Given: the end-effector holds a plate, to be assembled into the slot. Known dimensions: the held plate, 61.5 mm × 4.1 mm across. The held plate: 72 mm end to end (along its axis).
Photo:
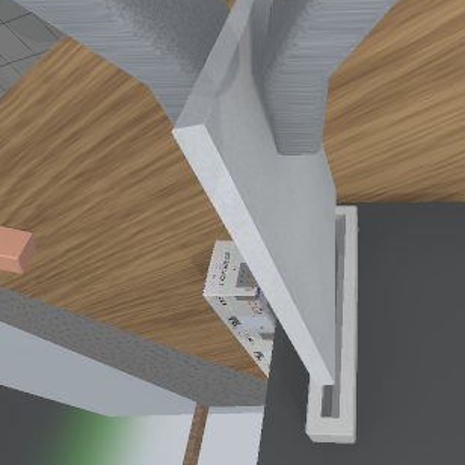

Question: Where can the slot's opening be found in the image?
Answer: [335, 299]

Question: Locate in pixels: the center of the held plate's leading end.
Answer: [328, 268]

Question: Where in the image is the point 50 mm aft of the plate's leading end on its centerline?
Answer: [274, 123]

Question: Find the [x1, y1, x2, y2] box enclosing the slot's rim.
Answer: [320, 213, 346, 418]

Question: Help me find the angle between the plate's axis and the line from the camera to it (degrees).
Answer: 37°

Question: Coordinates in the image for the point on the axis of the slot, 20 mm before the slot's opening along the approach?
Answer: [329, 269]

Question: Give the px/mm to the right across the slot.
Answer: 3.3

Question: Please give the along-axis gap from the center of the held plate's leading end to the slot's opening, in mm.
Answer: 17.0 mm

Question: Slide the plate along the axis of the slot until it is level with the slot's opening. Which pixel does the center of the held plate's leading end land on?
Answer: [333, 294]

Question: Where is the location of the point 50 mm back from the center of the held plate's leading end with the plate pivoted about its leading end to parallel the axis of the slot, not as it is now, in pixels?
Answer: [303, 144]

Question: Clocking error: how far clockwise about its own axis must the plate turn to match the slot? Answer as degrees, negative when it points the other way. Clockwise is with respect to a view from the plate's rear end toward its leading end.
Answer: 4

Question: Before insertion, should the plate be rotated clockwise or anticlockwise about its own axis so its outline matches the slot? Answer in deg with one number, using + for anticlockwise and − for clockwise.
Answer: -4

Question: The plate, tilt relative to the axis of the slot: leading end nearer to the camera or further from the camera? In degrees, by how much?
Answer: Nearer, 10°

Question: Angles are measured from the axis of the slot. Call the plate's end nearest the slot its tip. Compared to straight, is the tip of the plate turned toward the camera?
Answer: Yes

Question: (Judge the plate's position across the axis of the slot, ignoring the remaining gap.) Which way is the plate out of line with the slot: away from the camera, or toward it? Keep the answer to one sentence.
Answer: It is out of line away from the camera.

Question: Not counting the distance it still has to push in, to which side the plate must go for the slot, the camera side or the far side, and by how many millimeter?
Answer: To the camera side, 1.9 mm.
